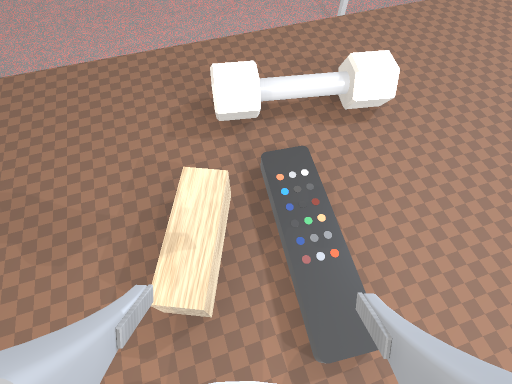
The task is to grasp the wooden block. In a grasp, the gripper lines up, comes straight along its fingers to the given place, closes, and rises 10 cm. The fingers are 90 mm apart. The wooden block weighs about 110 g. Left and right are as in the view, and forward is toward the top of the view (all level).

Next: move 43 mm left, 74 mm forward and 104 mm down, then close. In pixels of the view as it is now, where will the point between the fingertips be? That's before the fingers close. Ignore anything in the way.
(205, 229)

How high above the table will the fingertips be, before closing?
6 mm

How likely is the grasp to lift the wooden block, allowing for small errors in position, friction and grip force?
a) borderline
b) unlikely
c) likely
c

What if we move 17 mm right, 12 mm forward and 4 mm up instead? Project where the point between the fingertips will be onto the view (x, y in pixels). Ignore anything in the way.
(292, 266)

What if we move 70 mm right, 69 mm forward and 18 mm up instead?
(392, 149)

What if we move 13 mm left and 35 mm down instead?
(230, 307)

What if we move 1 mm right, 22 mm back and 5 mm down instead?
(256, 352)

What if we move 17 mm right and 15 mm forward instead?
(290, 263)

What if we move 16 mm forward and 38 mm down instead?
(254, 280)

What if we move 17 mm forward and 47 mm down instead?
(254, 280)

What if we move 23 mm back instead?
(254, 356)
